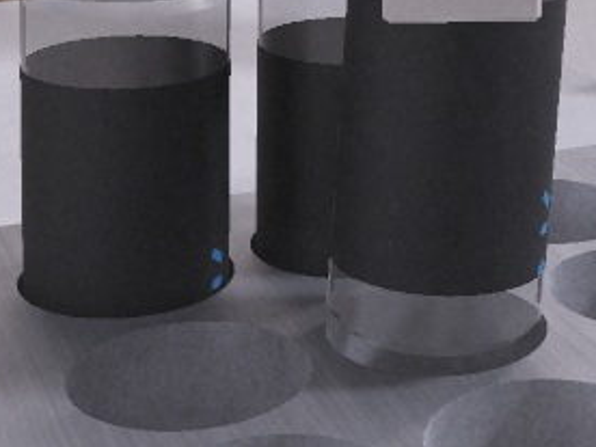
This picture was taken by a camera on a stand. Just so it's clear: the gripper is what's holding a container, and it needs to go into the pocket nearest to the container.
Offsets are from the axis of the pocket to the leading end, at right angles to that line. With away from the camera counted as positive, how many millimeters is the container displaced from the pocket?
-4.7 mm
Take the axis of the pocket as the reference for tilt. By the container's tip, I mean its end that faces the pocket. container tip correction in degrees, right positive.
3
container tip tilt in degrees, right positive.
-3
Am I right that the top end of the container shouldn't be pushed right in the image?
Yes
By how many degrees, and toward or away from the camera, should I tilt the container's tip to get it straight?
2 degrees, away from the camera.
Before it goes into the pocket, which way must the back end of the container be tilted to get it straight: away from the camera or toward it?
The back end must be tilted 2° toward the camera.
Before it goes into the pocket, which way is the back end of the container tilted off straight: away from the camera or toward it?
The back end is tilted 2° away from the camera.
